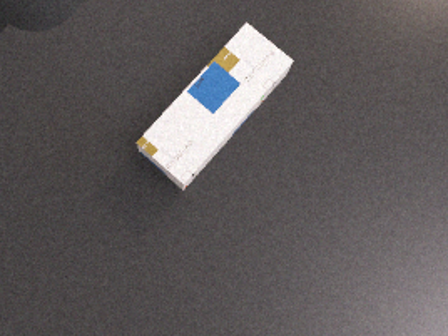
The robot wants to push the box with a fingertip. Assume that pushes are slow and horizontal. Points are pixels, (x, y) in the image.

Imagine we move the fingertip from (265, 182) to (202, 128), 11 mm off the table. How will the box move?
It slides, and turns clockwise by about 20° (seen from above).
